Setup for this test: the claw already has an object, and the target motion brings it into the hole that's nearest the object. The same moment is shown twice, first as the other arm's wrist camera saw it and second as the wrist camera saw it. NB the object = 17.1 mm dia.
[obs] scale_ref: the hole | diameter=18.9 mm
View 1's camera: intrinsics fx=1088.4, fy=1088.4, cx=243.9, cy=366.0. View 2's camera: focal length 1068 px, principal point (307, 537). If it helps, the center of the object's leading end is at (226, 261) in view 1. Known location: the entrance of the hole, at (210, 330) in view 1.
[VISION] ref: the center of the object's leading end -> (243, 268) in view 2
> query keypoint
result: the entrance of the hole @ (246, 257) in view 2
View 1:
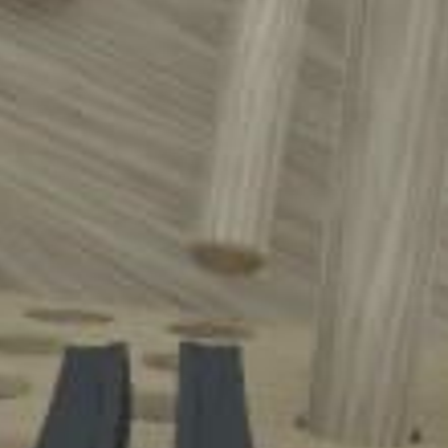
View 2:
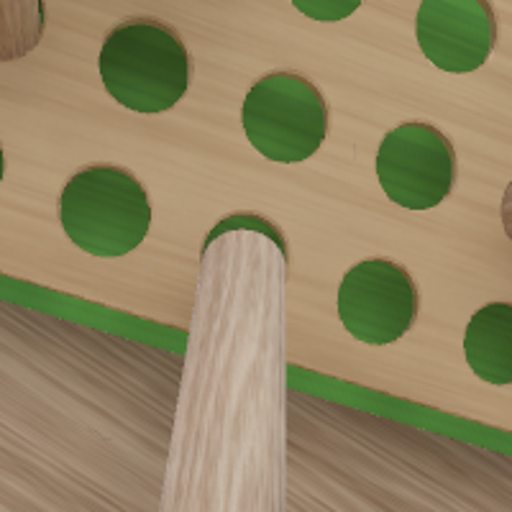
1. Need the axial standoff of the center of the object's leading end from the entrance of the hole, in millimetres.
14.3 mm

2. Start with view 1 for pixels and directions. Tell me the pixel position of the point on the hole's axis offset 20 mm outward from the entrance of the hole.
(219, 237)

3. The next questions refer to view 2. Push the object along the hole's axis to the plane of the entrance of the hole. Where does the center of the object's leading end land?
(233, 277)

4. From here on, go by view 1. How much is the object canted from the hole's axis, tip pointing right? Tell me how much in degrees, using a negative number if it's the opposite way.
-4

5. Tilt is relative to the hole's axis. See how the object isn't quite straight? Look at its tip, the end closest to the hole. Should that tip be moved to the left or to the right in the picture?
Right

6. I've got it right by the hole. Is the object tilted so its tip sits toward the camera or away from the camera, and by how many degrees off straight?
Tip toward the camera, 31°

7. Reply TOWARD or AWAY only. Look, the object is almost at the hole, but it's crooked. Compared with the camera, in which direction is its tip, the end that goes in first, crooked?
TOWARD

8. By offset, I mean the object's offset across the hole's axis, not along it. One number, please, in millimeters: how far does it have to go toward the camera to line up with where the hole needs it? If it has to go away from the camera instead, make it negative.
+4.7 mm

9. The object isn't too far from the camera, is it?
Yes, it is.

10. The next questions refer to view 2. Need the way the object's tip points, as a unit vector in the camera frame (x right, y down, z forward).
[-0.01, -0.59, 0.81]

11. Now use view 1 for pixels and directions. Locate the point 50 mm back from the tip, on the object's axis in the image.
(260, 63)

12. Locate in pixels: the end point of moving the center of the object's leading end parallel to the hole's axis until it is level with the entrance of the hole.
(220, 326)

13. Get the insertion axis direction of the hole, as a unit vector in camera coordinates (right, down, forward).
[-0.09, 0.97, 0.23]

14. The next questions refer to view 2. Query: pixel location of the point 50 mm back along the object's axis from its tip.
(233, 386)

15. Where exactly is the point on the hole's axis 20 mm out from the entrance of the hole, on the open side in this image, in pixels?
(262, 243)

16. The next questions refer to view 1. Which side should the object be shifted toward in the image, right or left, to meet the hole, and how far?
Left, 2.1 mm

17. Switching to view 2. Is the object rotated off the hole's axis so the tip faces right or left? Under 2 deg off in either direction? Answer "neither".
Right
